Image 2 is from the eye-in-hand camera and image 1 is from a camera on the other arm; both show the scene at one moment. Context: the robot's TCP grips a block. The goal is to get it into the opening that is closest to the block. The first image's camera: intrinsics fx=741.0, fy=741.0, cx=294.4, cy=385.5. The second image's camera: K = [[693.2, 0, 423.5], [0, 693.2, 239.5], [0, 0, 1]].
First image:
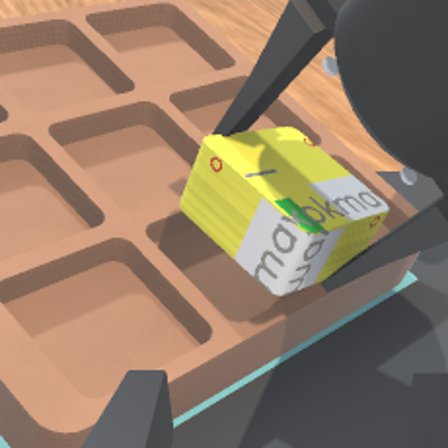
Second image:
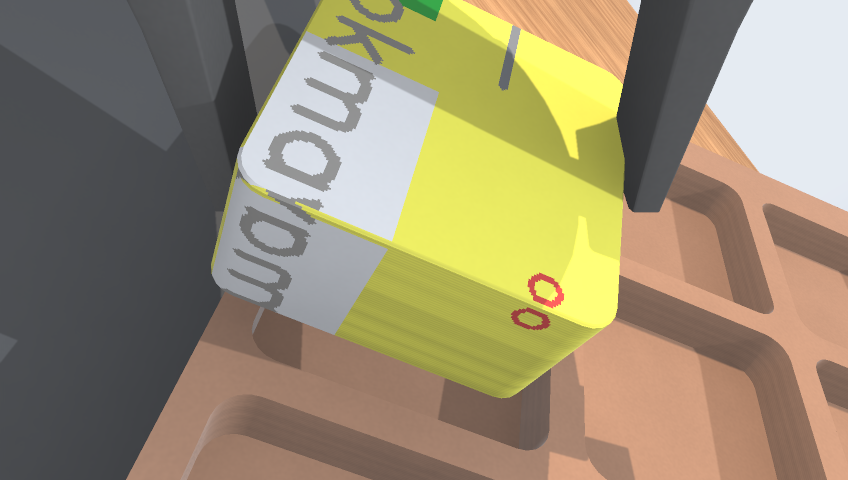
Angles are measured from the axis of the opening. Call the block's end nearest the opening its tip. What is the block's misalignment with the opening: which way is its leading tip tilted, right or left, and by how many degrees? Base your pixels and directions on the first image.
Left, 4 degrees

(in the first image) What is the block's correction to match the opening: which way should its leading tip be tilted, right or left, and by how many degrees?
Right, 4 degrees

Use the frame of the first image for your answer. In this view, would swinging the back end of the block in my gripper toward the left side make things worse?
No

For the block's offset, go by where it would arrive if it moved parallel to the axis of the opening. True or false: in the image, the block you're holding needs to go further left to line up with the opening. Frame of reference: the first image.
True

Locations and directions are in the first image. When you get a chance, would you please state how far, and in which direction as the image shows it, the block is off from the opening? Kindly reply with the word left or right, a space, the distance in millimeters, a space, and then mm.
right 8.6 mm

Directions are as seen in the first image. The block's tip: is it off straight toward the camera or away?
Toward, by 10°.

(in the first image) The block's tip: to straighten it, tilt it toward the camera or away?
Away, by 10°.

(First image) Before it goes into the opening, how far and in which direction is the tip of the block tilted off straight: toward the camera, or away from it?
10° toward the camera

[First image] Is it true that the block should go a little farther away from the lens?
Yes

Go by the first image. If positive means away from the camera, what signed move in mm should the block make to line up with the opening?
+3.7 mm

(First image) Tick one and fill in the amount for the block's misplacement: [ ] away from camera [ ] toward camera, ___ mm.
Toward camera, 3.7 mm

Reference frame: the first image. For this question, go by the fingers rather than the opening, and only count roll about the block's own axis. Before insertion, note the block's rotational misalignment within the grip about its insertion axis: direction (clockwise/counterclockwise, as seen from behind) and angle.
Clockwise, 13°

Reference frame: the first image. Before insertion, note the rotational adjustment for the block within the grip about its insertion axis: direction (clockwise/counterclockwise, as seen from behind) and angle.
Counterclockwise, 13°
